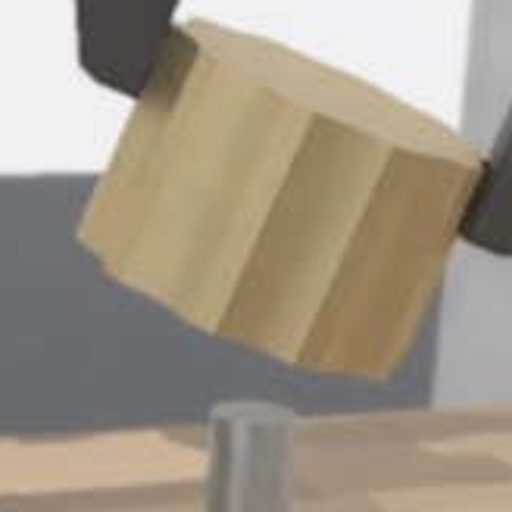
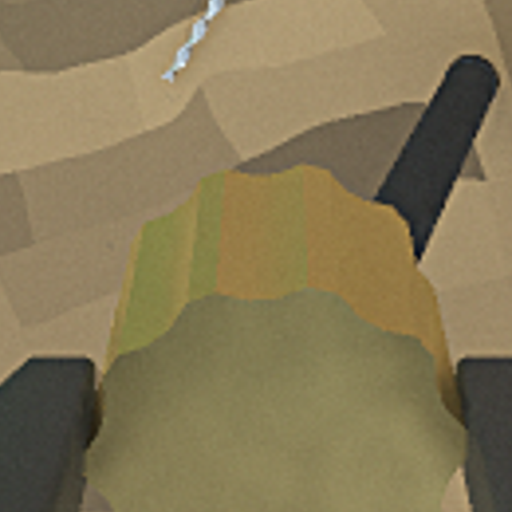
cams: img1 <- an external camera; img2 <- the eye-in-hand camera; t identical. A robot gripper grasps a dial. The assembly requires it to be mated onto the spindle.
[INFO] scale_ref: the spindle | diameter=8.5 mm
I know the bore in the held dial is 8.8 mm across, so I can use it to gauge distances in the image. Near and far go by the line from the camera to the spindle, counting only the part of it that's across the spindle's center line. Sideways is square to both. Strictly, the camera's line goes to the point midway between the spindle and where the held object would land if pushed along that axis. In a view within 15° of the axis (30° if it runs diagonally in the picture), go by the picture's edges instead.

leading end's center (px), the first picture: x=240, y=299
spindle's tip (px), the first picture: x=255, y=412
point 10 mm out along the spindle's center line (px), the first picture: x=263, y=314
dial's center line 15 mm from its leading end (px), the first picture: x=298, y=170
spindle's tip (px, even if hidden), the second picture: x=310, y=395
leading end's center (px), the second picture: x=275, y=308
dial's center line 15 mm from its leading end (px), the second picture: x=275, y=394
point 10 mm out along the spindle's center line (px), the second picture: x=283, y=447
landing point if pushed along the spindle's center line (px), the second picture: x=296, y=274
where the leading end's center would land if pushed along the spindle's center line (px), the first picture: x=234, y=371
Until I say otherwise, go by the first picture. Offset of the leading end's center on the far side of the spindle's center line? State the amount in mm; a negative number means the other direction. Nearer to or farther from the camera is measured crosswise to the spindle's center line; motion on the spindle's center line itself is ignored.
+15.6
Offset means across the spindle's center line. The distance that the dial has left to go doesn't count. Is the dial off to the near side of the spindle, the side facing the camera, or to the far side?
far
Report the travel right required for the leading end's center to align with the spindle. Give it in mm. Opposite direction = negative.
+2.4
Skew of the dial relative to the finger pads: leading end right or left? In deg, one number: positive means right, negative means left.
0
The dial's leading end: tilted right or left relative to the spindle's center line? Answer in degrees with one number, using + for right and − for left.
-19
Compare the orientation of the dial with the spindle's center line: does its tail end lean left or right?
right
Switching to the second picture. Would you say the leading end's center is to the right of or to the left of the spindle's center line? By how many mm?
8.4 mm left
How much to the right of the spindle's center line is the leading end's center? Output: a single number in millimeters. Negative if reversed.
-8.4
